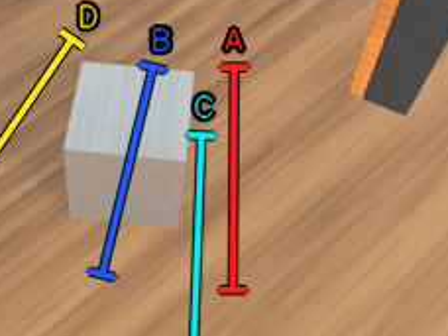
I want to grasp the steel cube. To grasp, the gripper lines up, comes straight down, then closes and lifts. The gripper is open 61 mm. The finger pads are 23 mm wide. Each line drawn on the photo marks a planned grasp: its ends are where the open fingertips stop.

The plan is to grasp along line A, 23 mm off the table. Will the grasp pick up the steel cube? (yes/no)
no
